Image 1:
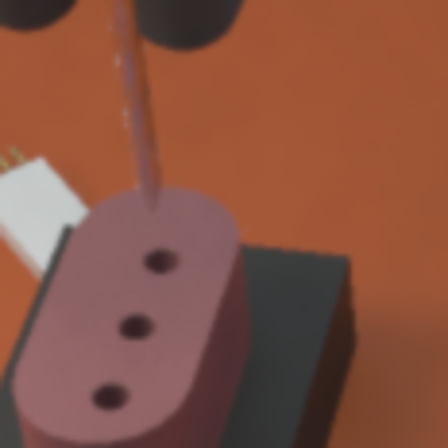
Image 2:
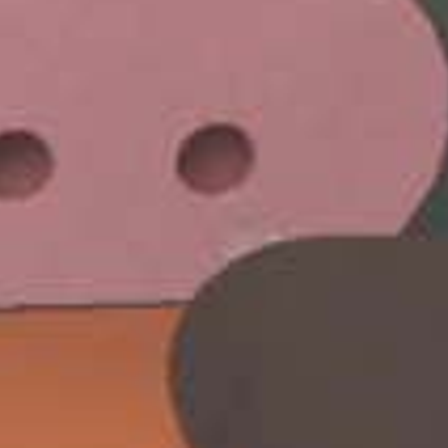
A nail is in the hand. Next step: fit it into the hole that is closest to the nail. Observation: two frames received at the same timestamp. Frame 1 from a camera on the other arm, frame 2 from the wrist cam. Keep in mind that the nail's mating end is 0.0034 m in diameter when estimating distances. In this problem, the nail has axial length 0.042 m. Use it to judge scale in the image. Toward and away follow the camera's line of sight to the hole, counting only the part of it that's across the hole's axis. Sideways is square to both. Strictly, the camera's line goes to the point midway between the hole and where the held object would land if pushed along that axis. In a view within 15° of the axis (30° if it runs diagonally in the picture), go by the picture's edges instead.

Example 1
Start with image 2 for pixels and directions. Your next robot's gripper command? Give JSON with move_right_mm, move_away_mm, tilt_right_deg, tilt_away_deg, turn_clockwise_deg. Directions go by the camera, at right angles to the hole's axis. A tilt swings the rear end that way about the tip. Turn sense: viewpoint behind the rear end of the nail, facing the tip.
{"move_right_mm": 0.2, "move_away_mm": 0.1, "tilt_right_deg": 0, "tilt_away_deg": 0, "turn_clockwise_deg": 0}
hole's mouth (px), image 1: (162, 260)
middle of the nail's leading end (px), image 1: (153, 211)
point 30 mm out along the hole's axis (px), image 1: (133, 72)
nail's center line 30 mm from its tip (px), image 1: (124, 15)
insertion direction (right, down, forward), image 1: [-0.01, 0.67, 0.74]
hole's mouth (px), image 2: (216, 161)
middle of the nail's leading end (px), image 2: (237, 220)
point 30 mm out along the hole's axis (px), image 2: (321, 404)
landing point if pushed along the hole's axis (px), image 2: (212, 161)
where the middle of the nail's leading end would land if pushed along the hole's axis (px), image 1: (161, 261)
